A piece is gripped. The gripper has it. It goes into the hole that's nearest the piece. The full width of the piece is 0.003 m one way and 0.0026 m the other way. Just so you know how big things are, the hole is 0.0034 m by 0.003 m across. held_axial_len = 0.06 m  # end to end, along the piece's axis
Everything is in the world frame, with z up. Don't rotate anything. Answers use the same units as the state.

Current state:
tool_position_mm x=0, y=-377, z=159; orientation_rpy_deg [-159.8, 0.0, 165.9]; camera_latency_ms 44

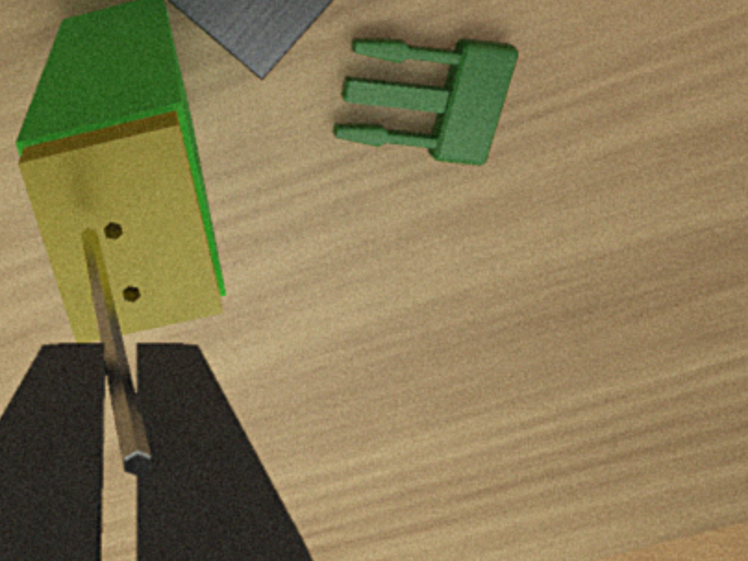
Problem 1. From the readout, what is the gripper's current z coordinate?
159
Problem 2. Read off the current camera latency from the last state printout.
44 ms
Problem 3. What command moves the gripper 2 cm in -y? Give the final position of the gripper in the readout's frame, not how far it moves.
x=0, y=-397, z=159
